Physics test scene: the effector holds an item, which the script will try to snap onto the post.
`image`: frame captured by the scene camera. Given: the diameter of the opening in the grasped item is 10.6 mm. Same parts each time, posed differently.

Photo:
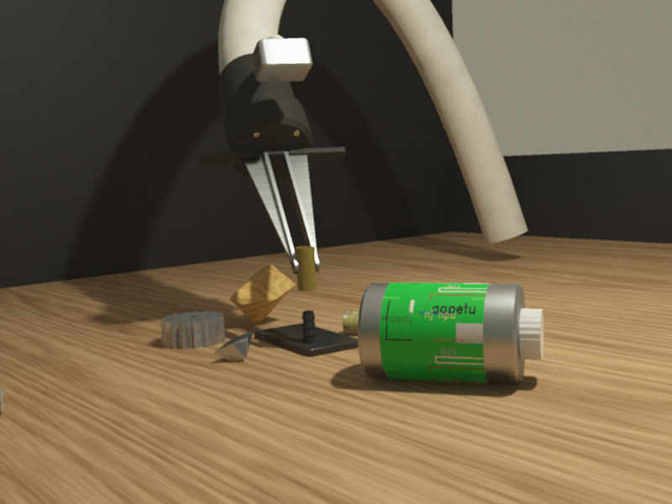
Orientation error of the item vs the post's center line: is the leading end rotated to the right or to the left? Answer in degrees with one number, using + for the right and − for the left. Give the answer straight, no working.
0
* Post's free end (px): (308, 311)
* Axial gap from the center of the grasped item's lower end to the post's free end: 0.0166 m

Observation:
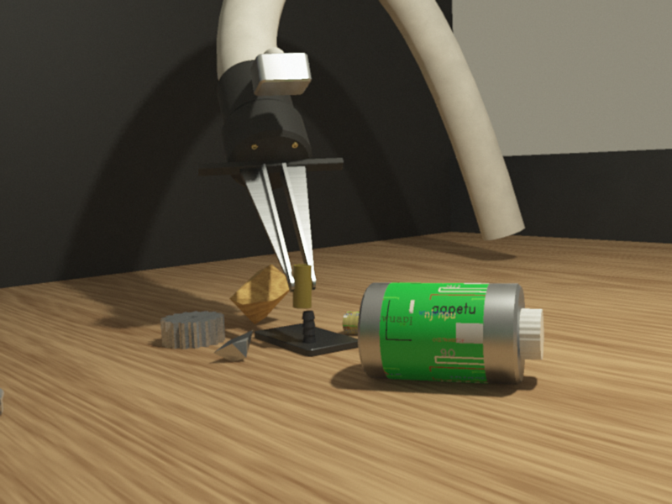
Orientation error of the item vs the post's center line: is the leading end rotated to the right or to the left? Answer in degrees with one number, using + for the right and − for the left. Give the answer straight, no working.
-3
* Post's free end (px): (308, 311)
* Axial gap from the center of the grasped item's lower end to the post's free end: 0.0031 m

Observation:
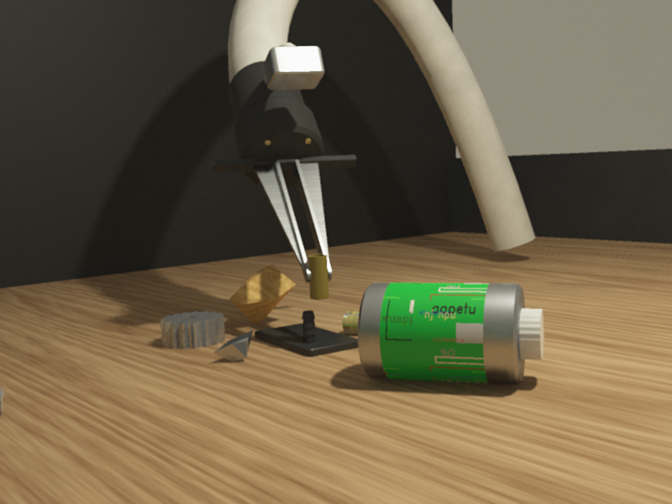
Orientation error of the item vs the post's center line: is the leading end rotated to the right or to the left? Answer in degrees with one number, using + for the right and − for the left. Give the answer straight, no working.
0
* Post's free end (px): (308, 311)
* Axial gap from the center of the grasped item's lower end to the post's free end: 0.0104 m

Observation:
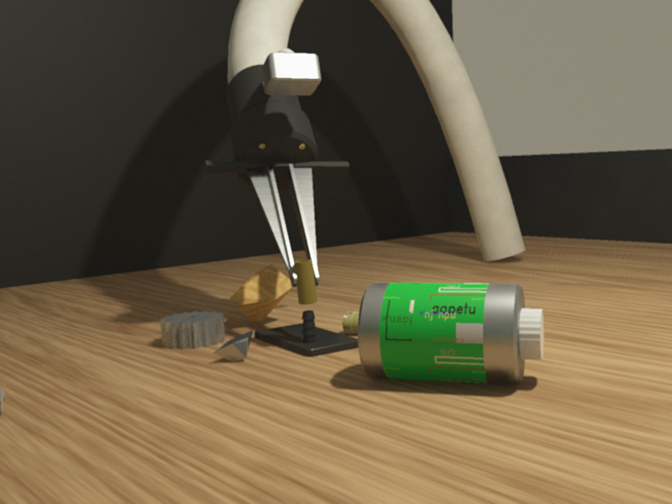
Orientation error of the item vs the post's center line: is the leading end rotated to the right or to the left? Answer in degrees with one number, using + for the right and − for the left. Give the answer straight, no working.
4
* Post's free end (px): (308, 311)
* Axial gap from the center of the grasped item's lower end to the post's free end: 0.0059 m

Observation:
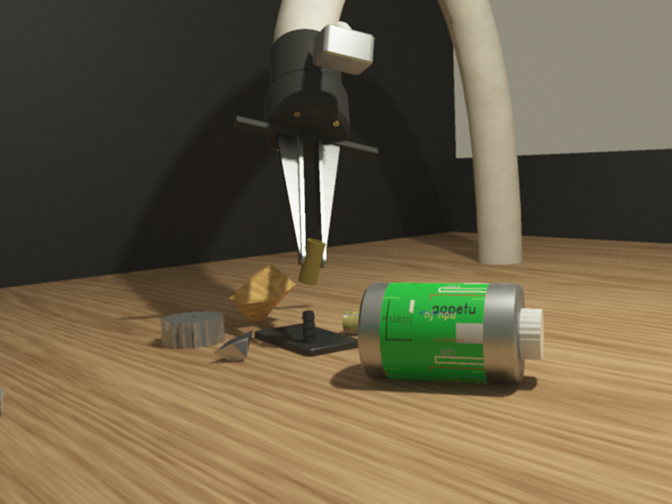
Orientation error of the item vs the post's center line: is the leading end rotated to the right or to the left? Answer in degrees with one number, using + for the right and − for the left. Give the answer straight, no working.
-15
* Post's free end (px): (308, 311)
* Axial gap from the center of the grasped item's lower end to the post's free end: 0.0220 m

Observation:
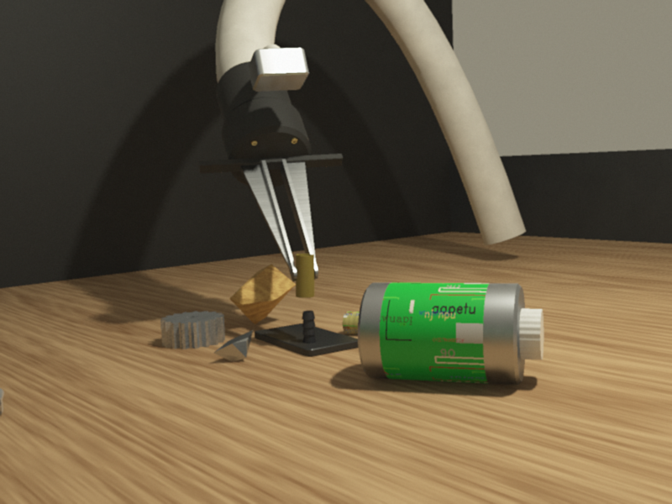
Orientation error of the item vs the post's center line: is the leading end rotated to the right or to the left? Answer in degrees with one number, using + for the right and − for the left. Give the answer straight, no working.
-3
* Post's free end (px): (308, 311)
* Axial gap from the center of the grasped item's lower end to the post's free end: 0.0104 m

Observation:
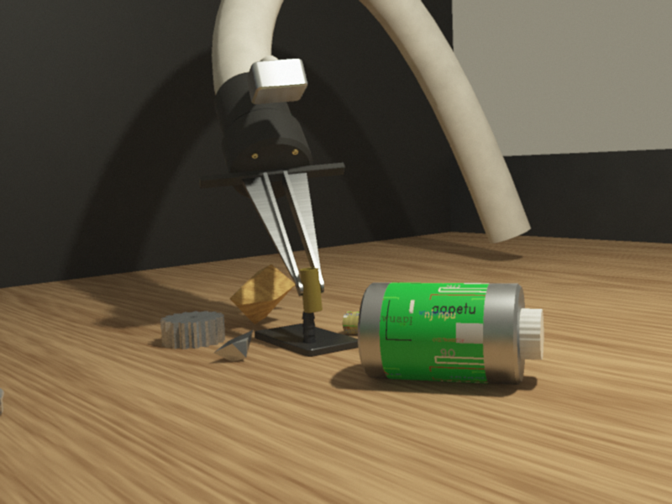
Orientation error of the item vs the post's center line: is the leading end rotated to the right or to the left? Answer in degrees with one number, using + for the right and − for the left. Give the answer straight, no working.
3
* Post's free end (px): (308, 311)
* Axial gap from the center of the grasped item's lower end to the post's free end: 0.0005 m

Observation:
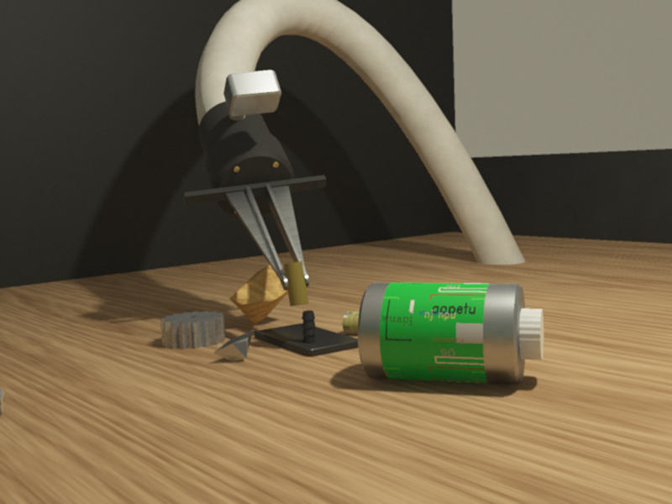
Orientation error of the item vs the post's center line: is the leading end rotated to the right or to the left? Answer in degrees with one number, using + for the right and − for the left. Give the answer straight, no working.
7
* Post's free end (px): (308, 311)
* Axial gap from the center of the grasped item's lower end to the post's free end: 0.0051 m
